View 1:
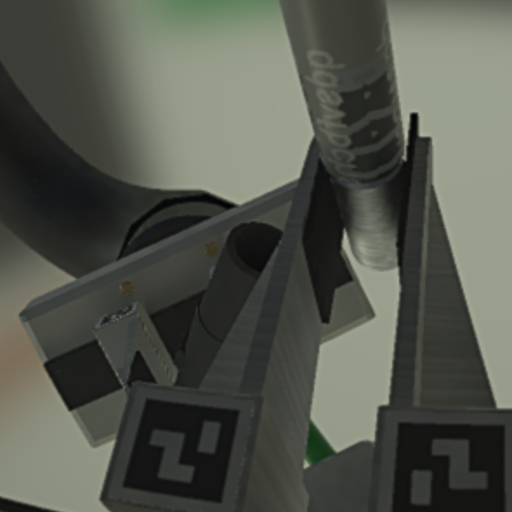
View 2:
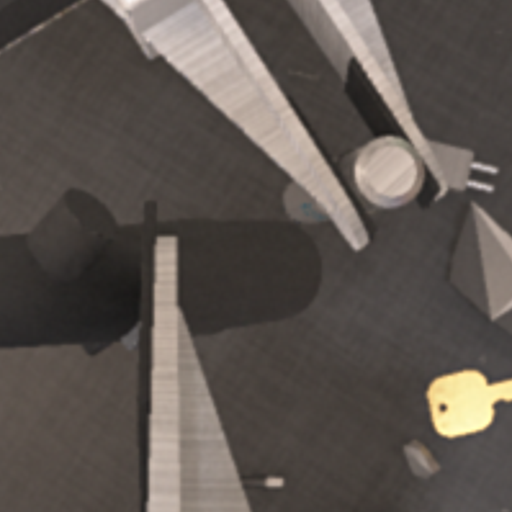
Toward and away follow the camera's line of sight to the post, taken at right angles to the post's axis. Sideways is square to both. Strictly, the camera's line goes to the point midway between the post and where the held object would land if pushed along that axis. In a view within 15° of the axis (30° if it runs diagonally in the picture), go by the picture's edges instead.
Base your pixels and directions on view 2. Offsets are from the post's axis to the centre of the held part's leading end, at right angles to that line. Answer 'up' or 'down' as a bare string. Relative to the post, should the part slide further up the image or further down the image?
up

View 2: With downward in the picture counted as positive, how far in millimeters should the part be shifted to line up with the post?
-17 mm

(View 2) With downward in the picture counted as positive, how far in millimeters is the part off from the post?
+17 mm

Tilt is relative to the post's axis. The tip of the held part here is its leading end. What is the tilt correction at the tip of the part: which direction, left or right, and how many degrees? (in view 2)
Left, 33°

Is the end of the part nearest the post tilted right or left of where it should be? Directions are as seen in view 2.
right

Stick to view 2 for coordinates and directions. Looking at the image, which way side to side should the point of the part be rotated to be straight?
Left

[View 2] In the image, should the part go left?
No
